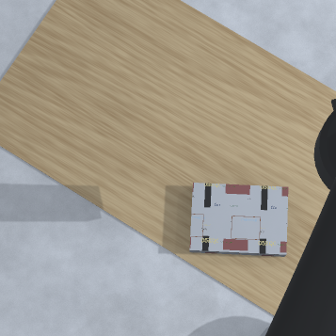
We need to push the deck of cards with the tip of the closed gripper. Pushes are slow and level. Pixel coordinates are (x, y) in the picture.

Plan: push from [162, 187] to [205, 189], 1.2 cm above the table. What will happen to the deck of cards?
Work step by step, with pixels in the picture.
In the picture, it goes mostly right.
The center of mass is at [238, 219].
The push's line passes above the center of mass.
Pushing right, above the center of mass, turns it clockwise.
Answer: It slides, and turns clockwise by about 10° (seen from above).
